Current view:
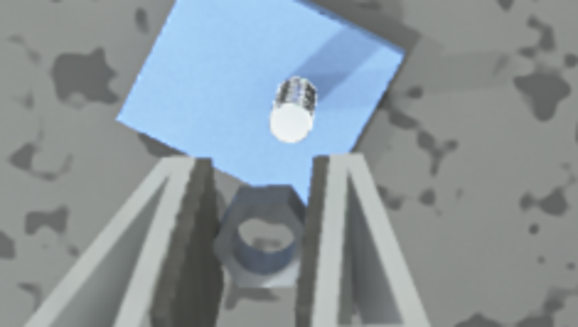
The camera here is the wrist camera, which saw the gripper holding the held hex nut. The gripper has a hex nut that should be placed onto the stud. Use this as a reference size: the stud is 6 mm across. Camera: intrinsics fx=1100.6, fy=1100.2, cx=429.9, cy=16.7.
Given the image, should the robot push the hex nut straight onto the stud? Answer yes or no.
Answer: Yes. It's lined up and straight, so guide it straight on.
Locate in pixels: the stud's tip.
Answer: [290, 123]
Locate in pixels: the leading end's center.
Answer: [268, 224]
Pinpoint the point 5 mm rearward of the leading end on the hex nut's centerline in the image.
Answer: [263, 245]
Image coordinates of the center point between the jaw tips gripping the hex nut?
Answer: [267, 220]
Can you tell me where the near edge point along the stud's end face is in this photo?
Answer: [294, 104]
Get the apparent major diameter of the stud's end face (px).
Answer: 43 px
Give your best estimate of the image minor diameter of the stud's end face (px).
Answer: 39 px
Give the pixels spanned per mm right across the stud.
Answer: 7.4
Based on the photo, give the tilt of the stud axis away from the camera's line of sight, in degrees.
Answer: 22 deg
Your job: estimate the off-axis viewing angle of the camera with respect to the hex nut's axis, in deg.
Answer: 27 deg
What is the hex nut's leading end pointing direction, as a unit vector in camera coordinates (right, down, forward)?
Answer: [-0.03, -0.27, 0.96]
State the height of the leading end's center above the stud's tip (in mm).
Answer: 30.0 mm
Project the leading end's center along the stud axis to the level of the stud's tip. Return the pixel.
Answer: [292, 123]
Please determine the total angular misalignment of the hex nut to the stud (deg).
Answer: 0 deg
